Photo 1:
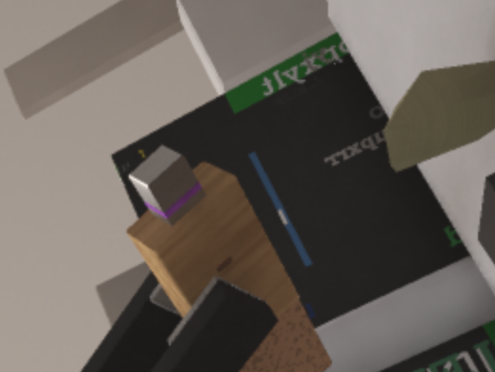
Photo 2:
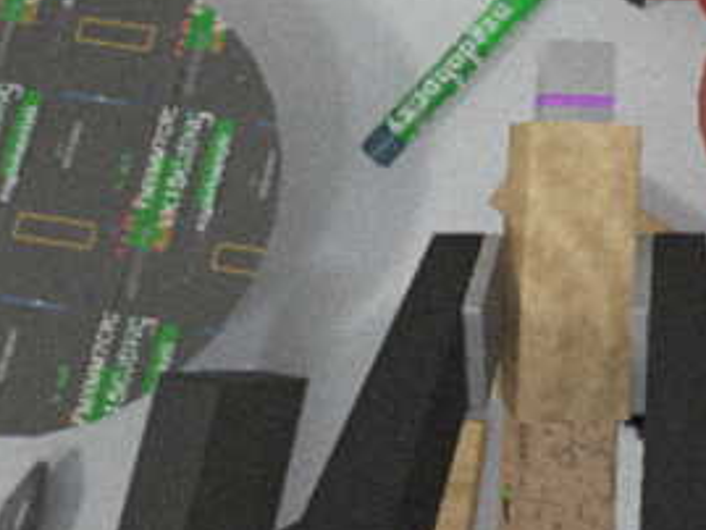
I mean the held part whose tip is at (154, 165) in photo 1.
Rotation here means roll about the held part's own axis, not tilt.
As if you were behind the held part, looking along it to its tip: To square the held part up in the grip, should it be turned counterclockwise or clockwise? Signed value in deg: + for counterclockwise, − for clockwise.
15
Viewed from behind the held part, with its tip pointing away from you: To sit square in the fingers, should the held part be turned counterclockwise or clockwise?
Counterclockwise
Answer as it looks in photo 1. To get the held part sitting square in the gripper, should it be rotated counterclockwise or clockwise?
Clockwise
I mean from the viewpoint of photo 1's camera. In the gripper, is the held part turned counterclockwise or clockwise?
Counterclockwise
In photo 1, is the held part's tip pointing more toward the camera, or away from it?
Toward
